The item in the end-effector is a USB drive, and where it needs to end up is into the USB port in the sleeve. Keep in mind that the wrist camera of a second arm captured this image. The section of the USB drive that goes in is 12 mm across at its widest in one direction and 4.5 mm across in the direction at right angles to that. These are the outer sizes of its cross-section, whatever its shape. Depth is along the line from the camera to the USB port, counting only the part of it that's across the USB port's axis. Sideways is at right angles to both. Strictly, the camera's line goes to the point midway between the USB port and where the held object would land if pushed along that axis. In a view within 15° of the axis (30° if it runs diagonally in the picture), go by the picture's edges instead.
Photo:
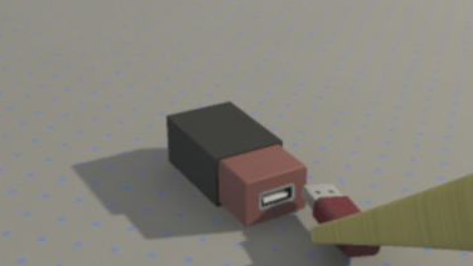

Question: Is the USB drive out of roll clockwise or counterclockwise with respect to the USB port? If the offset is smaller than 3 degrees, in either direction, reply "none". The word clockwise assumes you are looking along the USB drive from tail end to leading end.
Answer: clockwise
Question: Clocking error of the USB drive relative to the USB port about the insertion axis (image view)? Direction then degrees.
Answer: CW 10.1 deg
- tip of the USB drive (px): (316, 189)
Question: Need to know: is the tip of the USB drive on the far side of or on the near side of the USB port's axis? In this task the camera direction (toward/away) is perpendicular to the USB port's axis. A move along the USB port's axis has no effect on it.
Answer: far side
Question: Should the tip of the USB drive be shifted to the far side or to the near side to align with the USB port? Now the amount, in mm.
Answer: 9.3 mm to the near side
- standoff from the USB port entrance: 3.9 mm
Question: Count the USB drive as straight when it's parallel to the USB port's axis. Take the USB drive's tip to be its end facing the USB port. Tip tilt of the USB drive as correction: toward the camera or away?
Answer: As correction, the tip should be tilted 6.4° toward the camera.
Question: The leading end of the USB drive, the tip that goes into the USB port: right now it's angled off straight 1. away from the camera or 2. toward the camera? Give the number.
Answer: 1
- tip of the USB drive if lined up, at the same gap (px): (282, 201)
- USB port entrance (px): (276, 196)
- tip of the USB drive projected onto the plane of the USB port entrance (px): (310, 185)
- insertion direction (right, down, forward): [-0.62, -0.39, 0.69]
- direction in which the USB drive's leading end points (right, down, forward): [-0.47, -0.43, 0.77]
